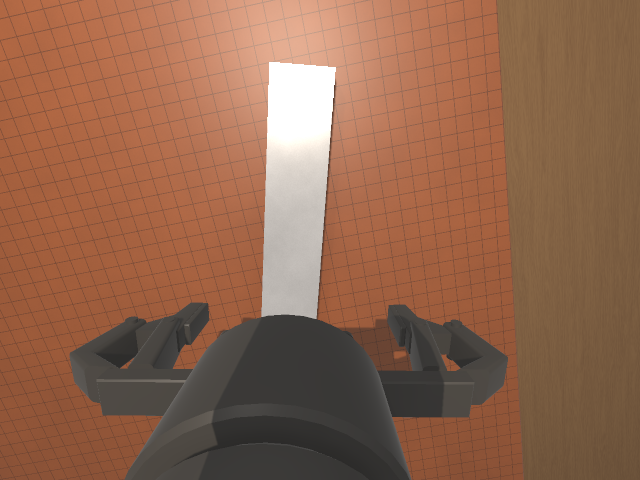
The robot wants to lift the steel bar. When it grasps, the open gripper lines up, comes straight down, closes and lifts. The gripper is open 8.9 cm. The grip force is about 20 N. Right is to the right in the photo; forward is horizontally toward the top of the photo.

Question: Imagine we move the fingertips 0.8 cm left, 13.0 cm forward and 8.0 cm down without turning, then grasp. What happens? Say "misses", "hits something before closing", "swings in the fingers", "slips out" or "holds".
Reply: swings in the fingers

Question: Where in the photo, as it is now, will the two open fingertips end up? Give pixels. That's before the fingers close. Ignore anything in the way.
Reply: (224, 77) and (357, 80)

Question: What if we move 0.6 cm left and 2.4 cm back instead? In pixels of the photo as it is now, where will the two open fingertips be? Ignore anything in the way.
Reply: (201, 354) and (374, 355)

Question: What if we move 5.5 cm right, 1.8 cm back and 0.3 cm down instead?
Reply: (319, 339) and (488, 340)

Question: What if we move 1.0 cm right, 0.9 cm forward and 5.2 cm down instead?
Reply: (251, 263) and (385, 264)

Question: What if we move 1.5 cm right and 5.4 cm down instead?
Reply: (260, 275) and (390, 276)

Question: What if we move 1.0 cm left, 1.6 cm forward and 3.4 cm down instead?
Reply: (211, 261) and (359, 263)

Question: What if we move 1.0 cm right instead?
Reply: (229, 311) and (407, 313)
